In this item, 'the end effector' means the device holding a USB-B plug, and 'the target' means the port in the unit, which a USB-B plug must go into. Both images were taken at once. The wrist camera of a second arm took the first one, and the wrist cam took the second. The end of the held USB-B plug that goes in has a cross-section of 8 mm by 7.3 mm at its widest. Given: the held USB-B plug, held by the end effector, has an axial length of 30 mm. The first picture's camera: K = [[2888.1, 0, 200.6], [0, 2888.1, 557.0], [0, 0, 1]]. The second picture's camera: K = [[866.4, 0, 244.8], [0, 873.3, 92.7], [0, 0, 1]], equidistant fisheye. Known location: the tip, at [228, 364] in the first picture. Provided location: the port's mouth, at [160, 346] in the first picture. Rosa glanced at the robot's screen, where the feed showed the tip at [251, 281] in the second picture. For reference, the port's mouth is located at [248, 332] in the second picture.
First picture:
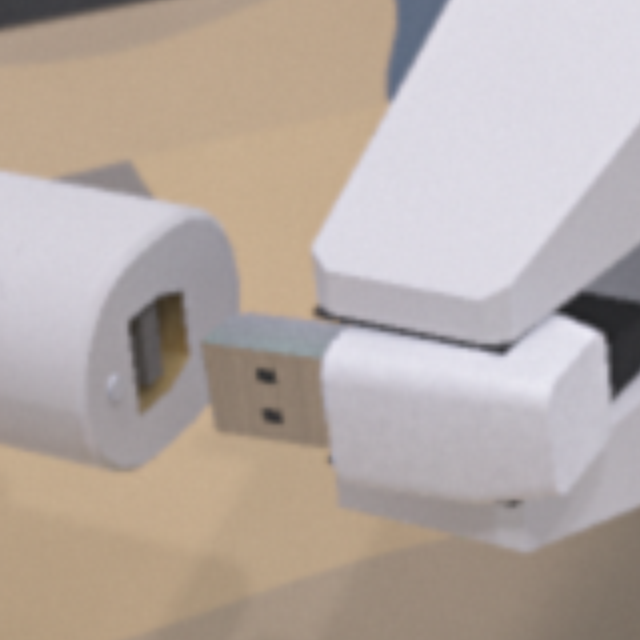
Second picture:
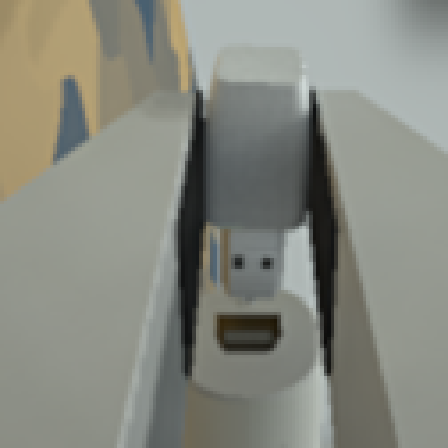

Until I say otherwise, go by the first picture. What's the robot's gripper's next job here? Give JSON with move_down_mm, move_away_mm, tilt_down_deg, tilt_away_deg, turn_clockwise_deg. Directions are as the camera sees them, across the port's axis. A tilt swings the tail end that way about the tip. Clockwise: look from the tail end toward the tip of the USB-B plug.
{"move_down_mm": -0.3, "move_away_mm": 1.4, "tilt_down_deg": 4, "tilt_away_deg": 1, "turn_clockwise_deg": 0}
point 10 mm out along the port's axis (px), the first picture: [267, 369]
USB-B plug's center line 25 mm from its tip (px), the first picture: [518, 405]
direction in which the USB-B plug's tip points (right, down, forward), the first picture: [-0.86, -0.15, 0.49]
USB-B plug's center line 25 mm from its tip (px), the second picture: [258, 104]
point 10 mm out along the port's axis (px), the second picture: [246, 270]
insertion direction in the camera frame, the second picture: [0.03, 0.92, 0.40]
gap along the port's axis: 7.3 mm
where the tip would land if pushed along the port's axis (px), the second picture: [252, 326]
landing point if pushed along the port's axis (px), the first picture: [151, 348]
